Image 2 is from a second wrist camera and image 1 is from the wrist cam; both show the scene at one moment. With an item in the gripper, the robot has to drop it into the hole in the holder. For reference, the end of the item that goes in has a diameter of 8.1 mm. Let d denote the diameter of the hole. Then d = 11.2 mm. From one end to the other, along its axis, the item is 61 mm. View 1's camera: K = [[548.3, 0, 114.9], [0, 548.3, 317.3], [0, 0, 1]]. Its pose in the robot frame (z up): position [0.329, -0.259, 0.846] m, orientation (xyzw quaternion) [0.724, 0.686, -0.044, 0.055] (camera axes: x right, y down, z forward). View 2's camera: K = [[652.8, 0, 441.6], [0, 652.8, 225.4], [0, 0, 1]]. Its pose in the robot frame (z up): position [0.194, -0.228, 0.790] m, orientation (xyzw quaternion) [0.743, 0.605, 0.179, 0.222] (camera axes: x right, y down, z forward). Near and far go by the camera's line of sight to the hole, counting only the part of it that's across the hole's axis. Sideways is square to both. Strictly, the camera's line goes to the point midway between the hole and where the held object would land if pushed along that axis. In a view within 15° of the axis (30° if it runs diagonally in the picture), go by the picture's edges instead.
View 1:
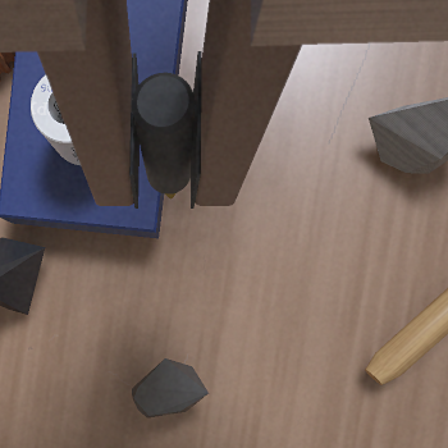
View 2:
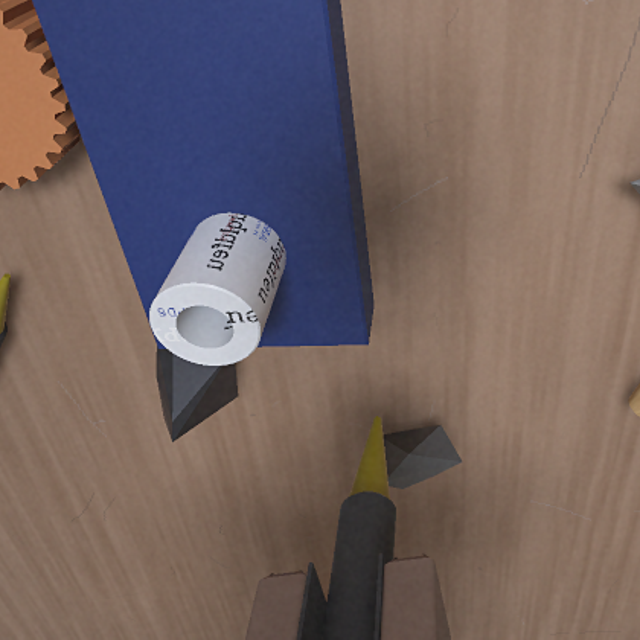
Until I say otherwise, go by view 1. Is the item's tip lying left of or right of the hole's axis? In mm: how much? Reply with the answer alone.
15.0 mm right

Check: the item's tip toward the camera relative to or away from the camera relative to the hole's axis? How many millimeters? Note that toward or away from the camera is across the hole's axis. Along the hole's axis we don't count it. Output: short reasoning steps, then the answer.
View 1: tip at (171, 195), hole at (67, 104)
View 2: tip at (377, 419), hole at (204, 327)
Let g be the gap along the axis, d the offset away from view 1's camera, and s the offset to the right in view 1
s ≈ 15.0 mm
In view 1 it looks -33.9 mm out along the axis: 0.4 g + 0.91 d - 0.1 s = -33.9
In view 2 it looks 5.4 mm out along the axis: 0.72 g - 0.33 d - 0.62 s = 5.4
Solving: g = 3.4 mm, d = -37.1 mm
So: 37.1 mm toward

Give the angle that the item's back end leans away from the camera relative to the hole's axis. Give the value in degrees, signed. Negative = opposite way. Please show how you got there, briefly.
Tip at (171, 195)
50 mm back along its center line: (165, 126)
If it were straight, that would be at (160, 139)
The difference has a component of 9.3 px away from the camera
At about 5.51 px/mm, that's 9.3 / 5.51 = 1.7 mm
Its back end leans asin(1.7 / 50) = 2° that way, so its tip points toward the camera
So: 2
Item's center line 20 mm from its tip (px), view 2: (369, 501)
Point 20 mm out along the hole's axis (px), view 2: (169, 406)
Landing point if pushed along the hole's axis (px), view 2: (378, 406)
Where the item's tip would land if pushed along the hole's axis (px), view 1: (171, 198)

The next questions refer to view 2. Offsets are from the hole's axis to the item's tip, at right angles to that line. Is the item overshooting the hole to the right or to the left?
right

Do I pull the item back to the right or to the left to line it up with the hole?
left

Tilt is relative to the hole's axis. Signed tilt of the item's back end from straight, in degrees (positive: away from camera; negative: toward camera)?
-3°

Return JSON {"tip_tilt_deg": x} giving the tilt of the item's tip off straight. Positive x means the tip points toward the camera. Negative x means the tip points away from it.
{"tip_tilt_deg": -3}
